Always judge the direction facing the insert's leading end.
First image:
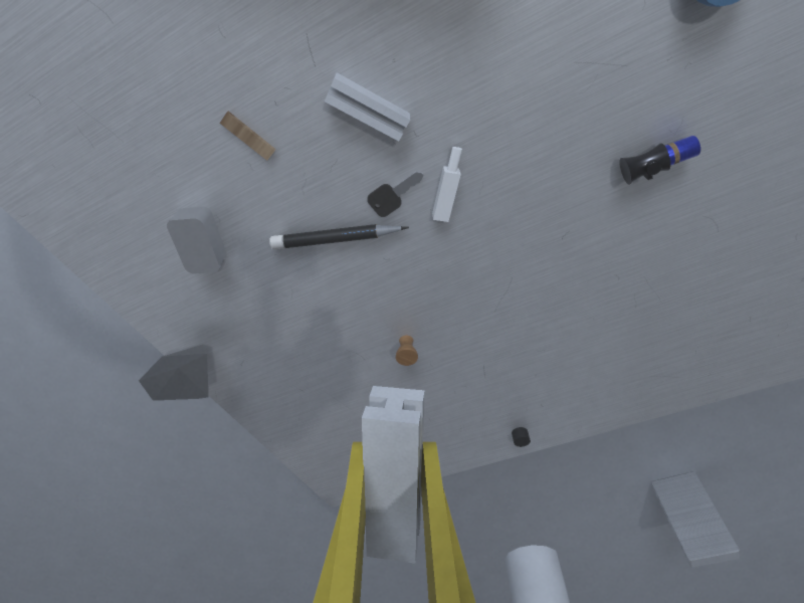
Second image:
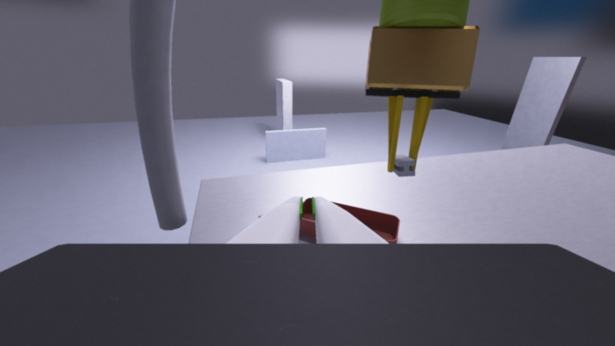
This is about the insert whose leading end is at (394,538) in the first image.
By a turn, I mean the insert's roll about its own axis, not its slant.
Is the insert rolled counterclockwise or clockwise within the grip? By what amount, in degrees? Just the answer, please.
9° counterclockwise

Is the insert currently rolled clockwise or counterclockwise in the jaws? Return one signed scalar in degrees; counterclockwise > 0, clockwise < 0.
9
